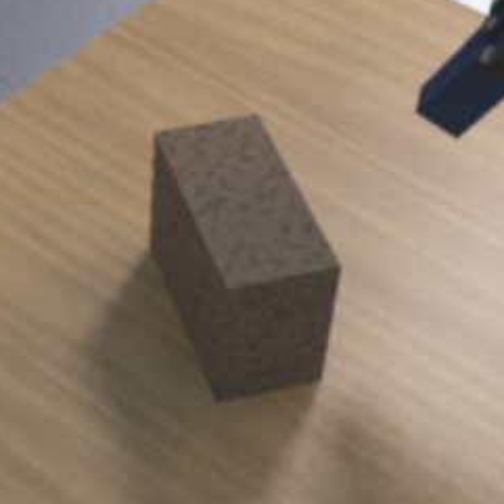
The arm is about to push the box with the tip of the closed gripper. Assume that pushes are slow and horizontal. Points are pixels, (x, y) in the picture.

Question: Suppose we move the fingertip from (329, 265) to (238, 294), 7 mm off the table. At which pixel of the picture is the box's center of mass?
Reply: (237, 255)

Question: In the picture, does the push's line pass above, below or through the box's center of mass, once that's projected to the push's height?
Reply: Through it

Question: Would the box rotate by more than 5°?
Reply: No.
